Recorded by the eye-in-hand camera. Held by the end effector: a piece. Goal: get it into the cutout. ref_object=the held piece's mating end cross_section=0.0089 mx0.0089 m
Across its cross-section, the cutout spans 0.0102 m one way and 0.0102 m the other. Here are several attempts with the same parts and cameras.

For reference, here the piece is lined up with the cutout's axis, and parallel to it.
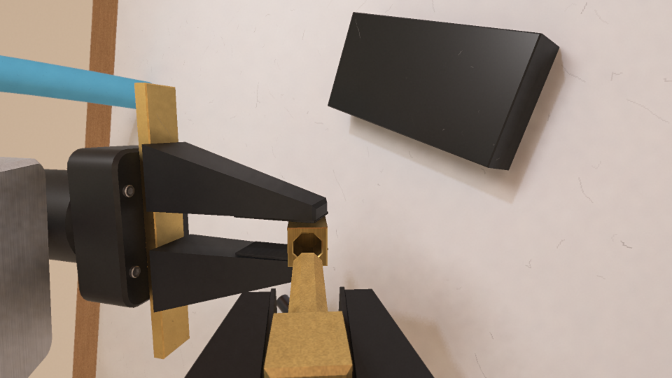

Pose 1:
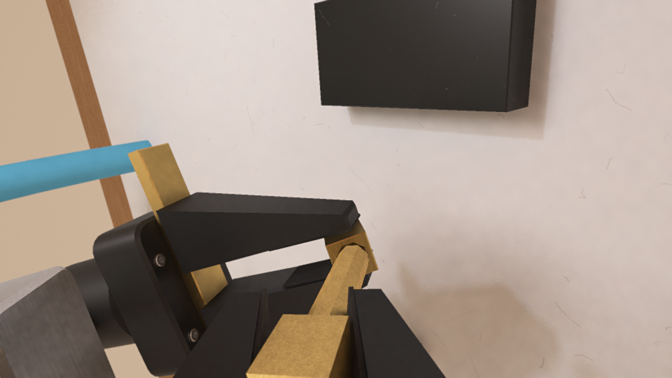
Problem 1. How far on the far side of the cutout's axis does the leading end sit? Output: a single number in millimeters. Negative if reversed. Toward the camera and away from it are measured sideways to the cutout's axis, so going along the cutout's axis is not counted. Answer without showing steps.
-4.0
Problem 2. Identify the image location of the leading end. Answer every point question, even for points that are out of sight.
(353,258)
